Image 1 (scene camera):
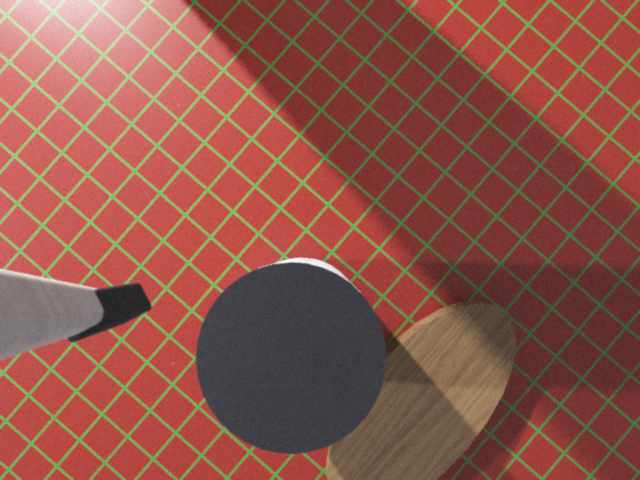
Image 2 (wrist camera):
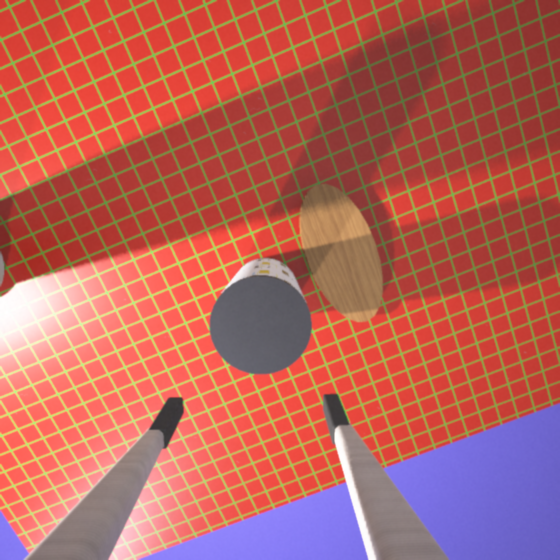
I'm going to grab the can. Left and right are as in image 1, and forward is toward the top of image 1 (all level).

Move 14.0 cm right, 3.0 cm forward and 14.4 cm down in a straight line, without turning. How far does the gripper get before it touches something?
All the way
